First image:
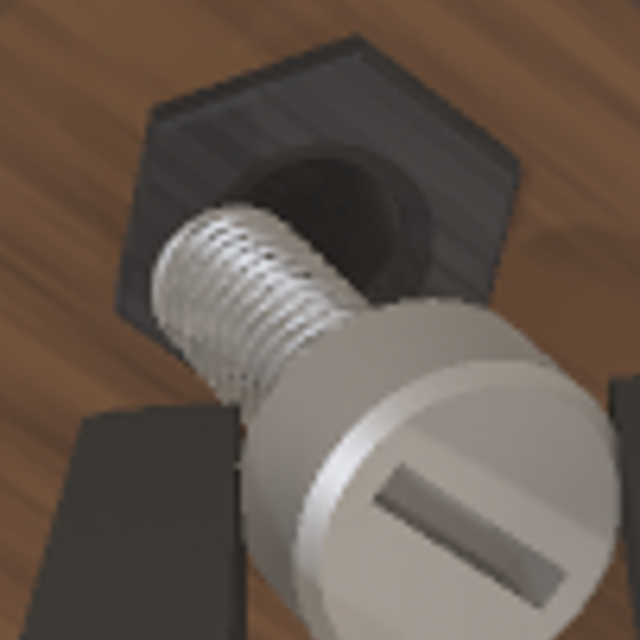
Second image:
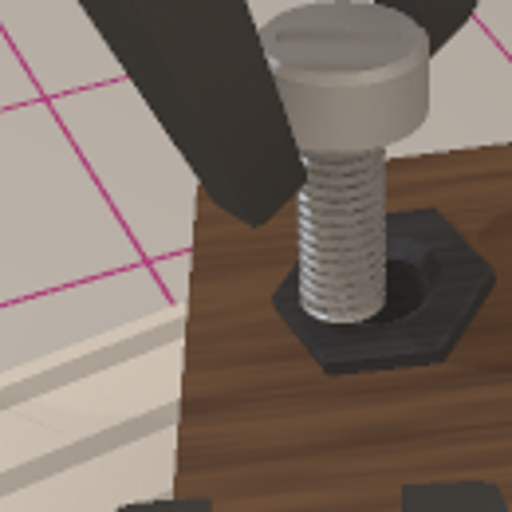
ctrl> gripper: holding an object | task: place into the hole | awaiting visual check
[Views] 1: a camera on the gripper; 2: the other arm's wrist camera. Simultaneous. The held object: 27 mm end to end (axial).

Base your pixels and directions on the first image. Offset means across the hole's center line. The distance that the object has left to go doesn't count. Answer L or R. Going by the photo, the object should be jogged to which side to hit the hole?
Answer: R
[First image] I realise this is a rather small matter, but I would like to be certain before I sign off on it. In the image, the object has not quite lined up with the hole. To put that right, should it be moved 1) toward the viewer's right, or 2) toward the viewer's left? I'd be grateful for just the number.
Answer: 1
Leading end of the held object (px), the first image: (224,278)
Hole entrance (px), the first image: (319,247)
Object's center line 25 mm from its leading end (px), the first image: (449,514)
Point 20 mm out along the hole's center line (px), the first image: (378,466)
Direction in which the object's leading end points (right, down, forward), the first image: [-0.38, -0.30, 0.88]
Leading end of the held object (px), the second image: (342,301)
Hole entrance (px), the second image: (380,280)
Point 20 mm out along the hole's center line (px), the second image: (341,124)
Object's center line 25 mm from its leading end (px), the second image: (339,58)
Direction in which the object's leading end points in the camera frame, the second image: [0.05, 0.85, 0.53]
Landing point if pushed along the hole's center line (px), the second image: (345,312)
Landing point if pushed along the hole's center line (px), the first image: (221,261)
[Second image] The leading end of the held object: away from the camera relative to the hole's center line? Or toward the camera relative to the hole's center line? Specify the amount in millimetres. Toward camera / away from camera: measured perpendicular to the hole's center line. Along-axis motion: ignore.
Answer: Toward, 2.9 mm
